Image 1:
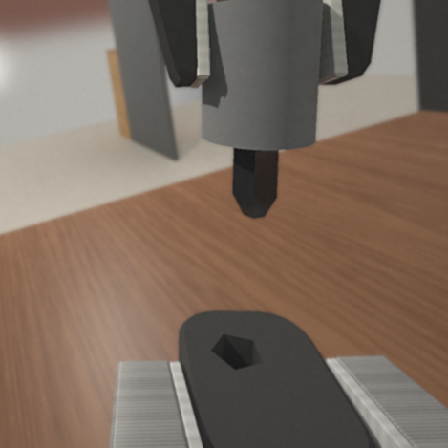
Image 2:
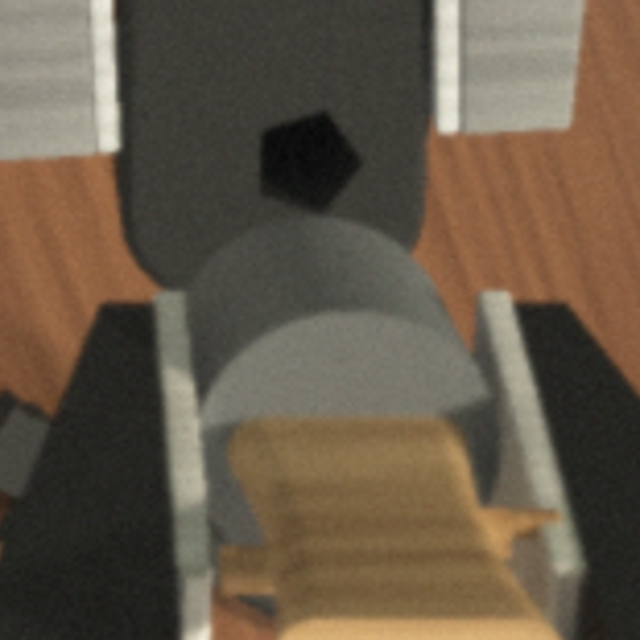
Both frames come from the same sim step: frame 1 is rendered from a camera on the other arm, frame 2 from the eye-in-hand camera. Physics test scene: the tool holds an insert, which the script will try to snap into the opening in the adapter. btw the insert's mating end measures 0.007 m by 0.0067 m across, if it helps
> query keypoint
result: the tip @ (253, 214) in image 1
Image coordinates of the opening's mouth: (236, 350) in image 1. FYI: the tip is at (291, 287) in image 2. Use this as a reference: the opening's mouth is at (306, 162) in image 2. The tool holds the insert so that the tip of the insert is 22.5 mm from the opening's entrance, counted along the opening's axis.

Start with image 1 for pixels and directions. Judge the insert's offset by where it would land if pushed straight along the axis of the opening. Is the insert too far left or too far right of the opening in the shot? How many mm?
Right, 2.0 mm
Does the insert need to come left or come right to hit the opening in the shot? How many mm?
Left, 2.0 mm
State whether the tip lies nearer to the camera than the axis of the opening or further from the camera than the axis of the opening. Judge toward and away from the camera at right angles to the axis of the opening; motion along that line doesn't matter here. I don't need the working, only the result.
Further
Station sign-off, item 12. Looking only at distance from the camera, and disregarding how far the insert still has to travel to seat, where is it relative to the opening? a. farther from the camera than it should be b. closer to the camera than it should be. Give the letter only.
a
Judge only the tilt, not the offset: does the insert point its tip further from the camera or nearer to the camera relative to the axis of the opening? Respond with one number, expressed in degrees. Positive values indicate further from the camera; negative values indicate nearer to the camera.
0
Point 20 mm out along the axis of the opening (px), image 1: (240, 237)
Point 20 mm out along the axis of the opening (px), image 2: (333, 231)
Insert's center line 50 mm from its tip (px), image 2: (380, 550)
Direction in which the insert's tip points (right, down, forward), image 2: [0.00, -0.27, 0.96]
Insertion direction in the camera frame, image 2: [0.01, -0.27, 0.96]
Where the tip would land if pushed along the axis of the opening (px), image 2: (265, 204)
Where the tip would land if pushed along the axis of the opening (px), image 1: (249, 337)
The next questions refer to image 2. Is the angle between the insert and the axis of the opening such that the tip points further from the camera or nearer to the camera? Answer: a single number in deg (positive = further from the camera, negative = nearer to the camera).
0
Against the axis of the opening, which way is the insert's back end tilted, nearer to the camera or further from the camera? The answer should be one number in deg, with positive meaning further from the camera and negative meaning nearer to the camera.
0
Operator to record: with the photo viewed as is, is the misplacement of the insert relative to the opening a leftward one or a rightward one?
Leftward
